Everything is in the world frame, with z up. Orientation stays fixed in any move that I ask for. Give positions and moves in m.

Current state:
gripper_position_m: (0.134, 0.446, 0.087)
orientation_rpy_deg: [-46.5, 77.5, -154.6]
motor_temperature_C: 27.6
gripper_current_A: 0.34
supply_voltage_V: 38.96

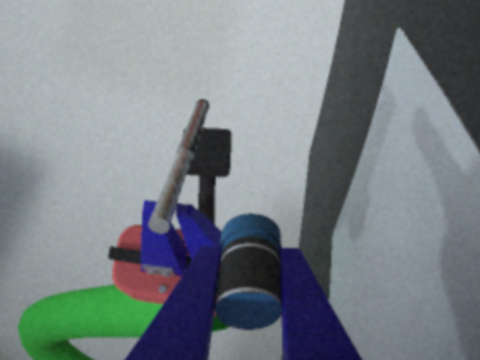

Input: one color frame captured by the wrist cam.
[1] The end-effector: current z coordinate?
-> 0.087
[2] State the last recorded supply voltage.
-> 38.96 V
